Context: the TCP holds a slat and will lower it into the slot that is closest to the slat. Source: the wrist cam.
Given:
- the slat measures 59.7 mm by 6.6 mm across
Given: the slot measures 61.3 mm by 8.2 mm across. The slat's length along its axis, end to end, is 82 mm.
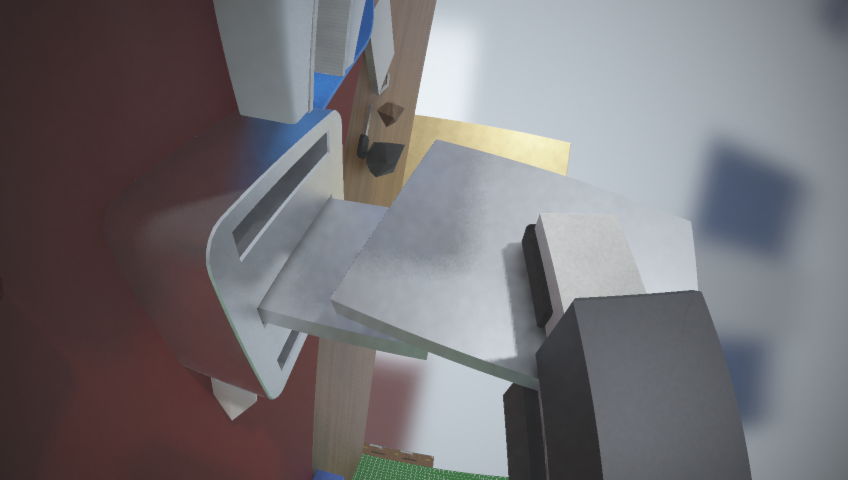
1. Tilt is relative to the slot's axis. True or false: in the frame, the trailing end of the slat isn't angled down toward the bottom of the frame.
False

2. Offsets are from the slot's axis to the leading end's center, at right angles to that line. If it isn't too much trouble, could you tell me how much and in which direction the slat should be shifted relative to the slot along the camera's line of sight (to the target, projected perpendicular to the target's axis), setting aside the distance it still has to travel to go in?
8.8 mm away from the camera

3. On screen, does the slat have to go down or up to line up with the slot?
Up

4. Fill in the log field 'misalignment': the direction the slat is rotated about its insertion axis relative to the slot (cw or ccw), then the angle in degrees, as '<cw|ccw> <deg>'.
ccw 13

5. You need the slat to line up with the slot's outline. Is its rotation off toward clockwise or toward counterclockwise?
It's off toward counterclockwise.

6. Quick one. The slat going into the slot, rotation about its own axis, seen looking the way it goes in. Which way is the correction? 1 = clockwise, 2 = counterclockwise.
1

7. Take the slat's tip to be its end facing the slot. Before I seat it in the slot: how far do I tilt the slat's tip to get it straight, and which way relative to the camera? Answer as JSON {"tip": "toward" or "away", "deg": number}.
{"tip": "toward", "deg": 11}

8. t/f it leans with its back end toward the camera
true

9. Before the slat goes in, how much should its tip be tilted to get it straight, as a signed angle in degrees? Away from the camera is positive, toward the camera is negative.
-11°
